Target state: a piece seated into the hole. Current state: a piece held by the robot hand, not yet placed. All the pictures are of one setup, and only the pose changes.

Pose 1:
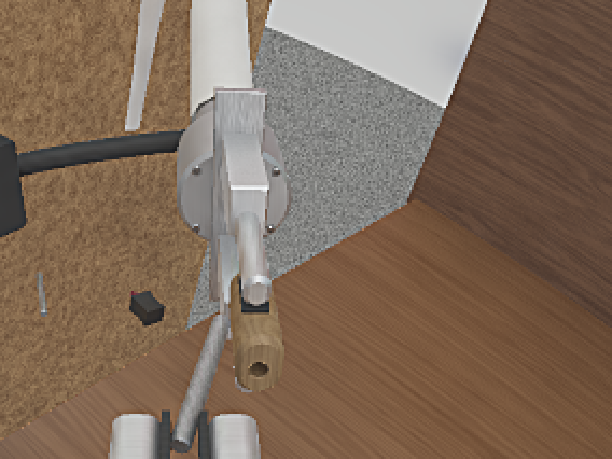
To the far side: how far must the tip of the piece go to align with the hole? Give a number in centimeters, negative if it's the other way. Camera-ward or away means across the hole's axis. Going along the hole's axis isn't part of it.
+2.59
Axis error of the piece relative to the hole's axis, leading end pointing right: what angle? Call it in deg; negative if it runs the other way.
+14
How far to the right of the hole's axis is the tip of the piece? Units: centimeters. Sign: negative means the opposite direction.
-1.06

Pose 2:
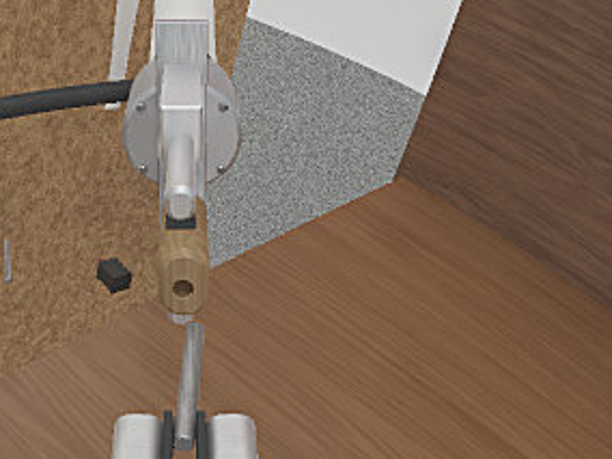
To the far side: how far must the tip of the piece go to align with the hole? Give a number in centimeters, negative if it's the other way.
-1.21
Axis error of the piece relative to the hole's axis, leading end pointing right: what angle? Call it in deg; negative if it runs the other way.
+4
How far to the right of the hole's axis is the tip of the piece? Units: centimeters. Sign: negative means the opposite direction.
+0.40

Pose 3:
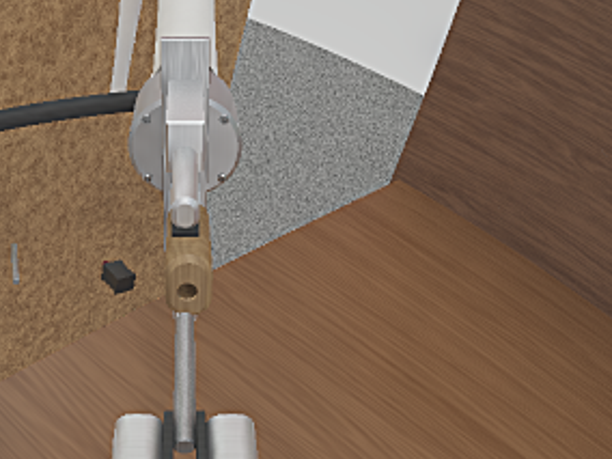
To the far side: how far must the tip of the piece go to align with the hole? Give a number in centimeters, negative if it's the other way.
+0.33
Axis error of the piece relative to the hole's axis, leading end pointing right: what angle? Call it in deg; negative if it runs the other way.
0
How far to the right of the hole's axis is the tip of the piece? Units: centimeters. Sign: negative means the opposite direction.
-0.09

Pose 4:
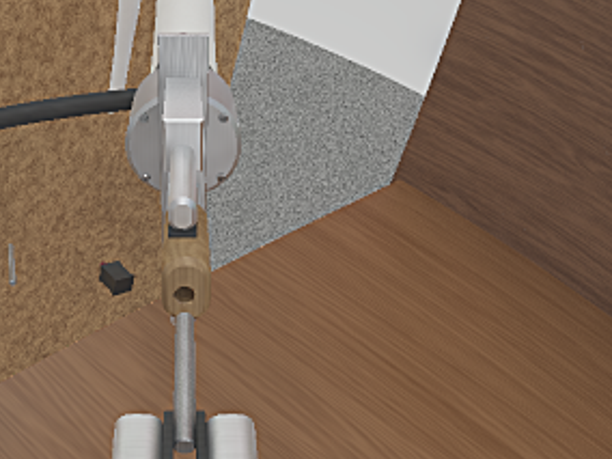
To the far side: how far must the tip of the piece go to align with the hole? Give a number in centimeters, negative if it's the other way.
0.00
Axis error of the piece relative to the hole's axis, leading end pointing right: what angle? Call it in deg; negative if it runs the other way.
0
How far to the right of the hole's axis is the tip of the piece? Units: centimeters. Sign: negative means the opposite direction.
0.00

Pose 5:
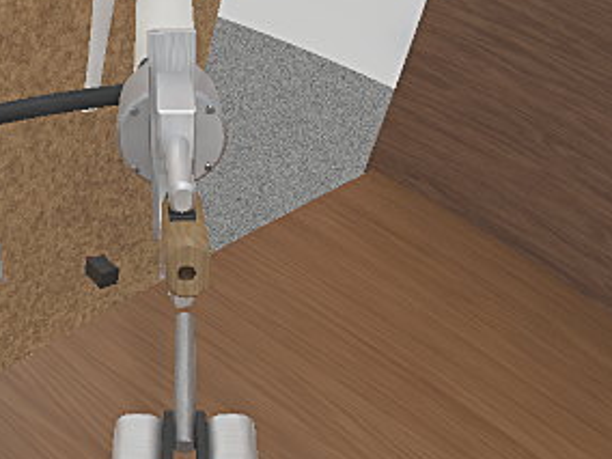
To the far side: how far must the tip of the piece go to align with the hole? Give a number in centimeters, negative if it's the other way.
+0.14
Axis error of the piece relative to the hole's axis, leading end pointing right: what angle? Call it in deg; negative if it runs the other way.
+3
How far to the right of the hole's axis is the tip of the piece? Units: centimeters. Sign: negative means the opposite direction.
-0.21

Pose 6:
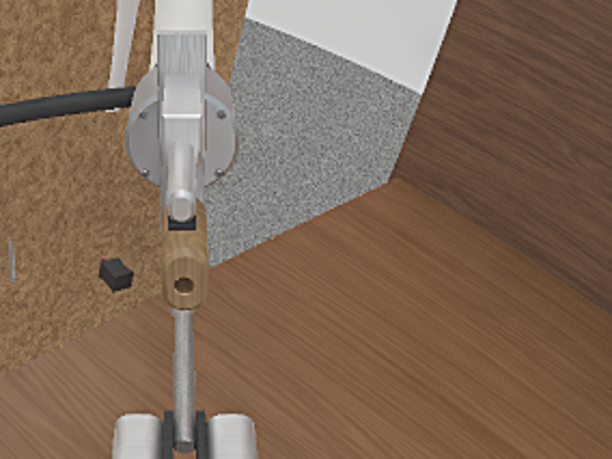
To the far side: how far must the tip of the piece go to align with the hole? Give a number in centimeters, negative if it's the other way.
+0.01
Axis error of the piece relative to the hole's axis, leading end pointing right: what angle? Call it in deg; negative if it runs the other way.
0
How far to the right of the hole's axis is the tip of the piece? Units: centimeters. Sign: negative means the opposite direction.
-0.01

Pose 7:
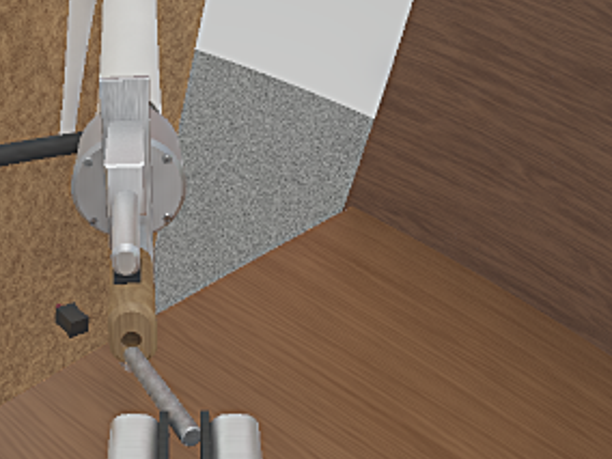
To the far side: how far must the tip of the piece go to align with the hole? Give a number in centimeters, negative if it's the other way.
+0.14
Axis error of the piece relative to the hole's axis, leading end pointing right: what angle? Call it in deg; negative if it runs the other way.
-16

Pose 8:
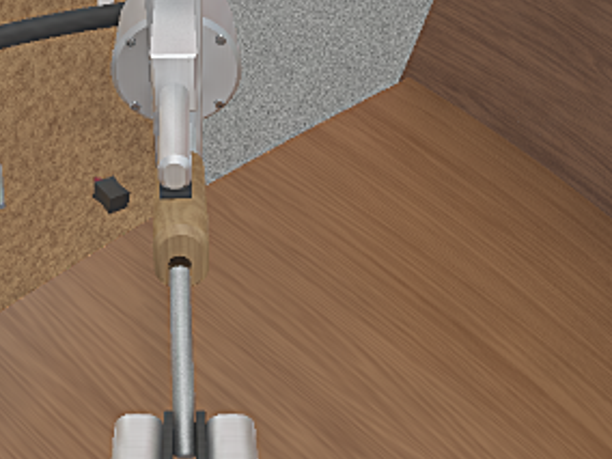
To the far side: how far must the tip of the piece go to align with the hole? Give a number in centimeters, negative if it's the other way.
+0.29
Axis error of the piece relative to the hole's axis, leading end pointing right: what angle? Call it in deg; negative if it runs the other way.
-1
